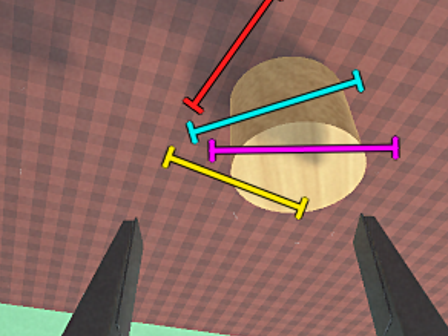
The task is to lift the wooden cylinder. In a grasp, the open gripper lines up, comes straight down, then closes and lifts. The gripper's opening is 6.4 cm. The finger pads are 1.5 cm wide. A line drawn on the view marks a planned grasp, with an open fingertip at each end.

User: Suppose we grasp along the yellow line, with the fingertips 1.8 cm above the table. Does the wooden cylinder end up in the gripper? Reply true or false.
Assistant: false
